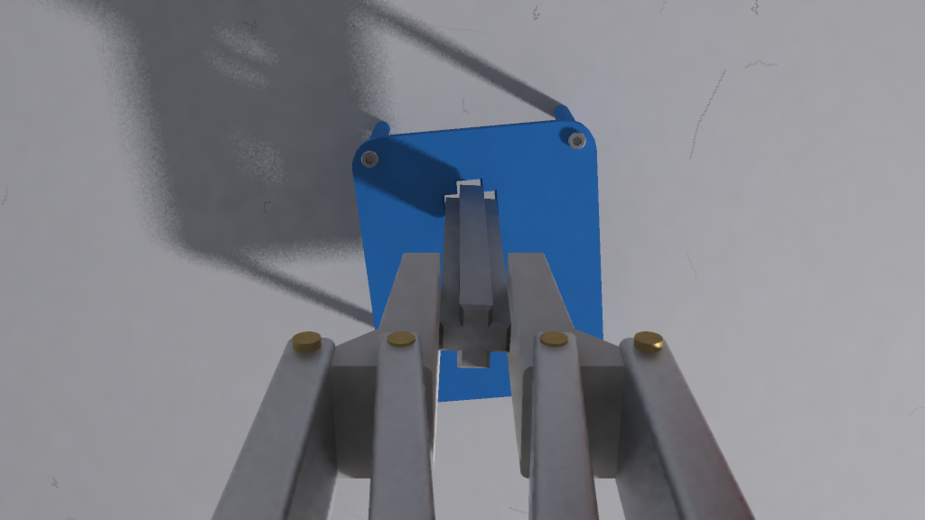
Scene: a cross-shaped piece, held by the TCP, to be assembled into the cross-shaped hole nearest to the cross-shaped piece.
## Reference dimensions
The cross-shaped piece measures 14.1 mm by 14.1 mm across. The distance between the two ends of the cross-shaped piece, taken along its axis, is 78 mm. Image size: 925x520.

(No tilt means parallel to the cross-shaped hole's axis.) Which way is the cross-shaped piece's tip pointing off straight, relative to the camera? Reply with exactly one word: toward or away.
toward
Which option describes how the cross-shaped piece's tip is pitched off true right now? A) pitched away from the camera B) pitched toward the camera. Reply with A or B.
B
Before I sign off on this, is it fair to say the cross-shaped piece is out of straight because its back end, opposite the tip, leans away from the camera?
Yes
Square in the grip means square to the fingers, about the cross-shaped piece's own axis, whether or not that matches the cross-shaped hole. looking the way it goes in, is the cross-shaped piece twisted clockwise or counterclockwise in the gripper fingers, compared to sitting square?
clockwise
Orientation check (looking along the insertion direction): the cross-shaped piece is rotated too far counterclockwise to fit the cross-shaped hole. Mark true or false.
False
